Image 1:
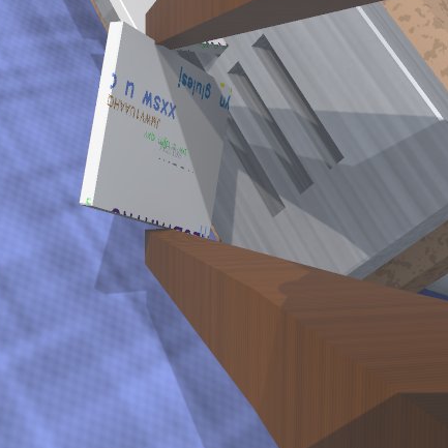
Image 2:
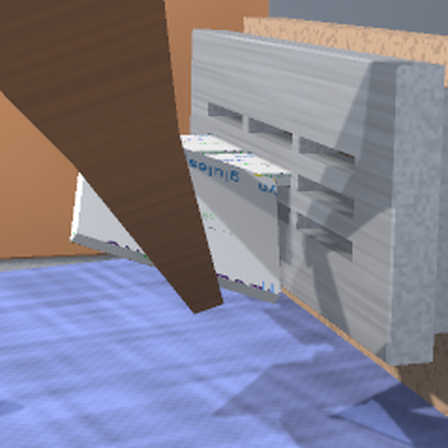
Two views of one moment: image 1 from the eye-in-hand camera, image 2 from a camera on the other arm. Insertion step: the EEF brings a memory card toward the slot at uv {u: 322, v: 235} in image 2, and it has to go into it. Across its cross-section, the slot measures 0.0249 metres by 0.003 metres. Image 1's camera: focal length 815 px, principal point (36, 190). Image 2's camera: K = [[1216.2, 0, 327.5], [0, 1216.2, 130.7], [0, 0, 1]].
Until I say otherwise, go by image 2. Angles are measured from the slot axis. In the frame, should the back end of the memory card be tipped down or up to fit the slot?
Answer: down
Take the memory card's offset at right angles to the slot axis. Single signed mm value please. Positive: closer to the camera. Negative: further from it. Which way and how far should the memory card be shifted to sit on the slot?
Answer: -3
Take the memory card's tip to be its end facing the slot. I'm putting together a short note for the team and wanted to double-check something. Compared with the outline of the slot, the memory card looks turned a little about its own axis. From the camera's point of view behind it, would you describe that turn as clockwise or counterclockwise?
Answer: Clockwise
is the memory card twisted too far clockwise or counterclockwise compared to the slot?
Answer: clockwise
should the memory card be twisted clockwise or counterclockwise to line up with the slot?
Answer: counterclockwise
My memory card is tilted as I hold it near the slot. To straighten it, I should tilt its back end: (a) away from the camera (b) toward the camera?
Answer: a
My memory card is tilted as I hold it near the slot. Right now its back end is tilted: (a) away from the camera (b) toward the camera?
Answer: b
